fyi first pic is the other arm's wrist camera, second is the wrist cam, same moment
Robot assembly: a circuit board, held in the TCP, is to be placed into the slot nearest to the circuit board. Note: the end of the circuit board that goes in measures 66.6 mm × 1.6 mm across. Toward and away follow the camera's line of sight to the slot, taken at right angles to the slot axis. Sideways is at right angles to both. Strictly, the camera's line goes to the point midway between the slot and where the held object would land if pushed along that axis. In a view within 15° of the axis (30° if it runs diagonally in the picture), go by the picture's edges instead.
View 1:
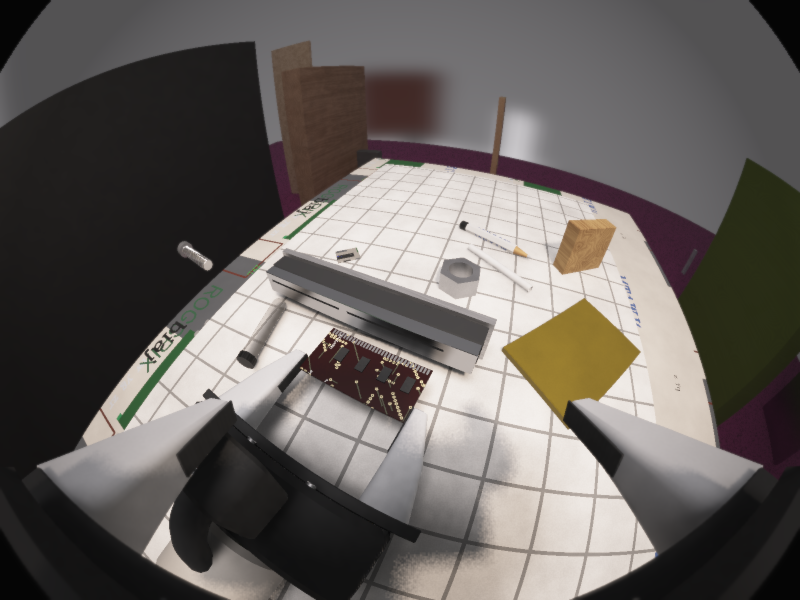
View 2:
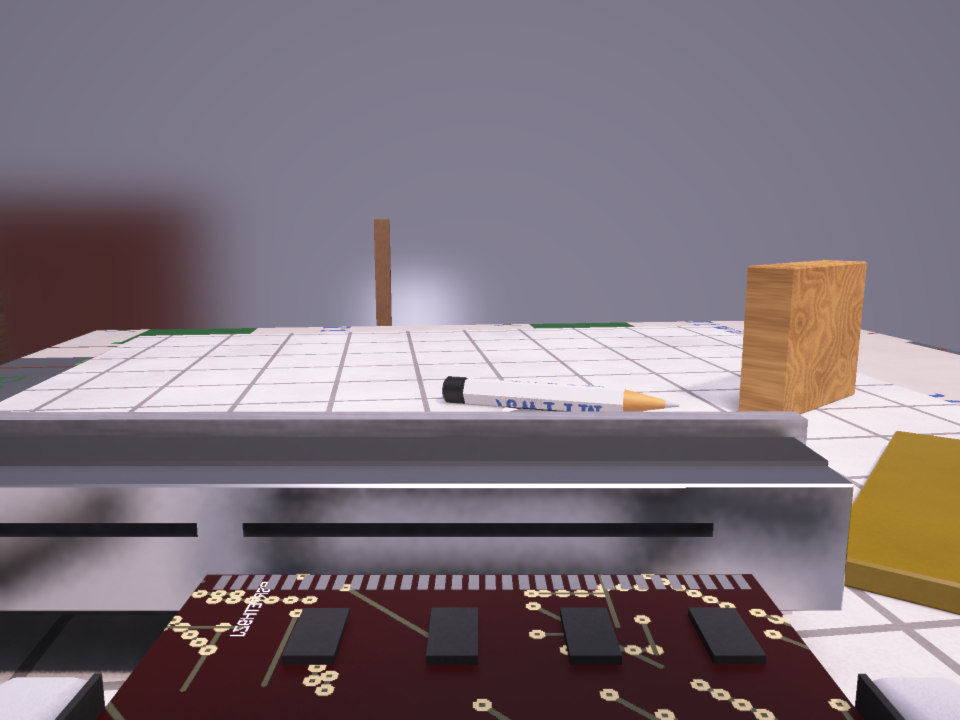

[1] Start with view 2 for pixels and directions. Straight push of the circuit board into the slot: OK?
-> Yes. It's lined up and straight, so slide it straight in.
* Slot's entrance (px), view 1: (392, 330)
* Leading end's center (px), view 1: (379, 348)
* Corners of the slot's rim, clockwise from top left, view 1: (347, 311), (442, 349), (442, 351), (348, 313)
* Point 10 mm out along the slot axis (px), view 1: (383, 342)
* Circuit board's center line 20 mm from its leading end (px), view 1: (361, 375)
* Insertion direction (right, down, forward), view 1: [0.46, -0.62, 0.64]
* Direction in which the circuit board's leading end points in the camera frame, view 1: [0.46, -0.62, 0.63]
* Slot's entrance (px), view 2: (478, 530)
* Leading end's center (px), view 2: (479, 579)
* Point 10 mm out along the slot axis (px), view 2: (477, 561)
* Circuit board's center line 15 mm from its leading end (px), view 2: (479, 648)
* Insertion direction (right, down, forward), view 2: [0.00, -0.18, 0.98]
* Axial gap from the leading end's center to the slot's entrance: 15 mm
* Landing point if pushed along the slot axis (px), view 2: (479, 529)
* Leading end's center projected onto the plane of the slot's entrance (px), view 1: (392, 330)
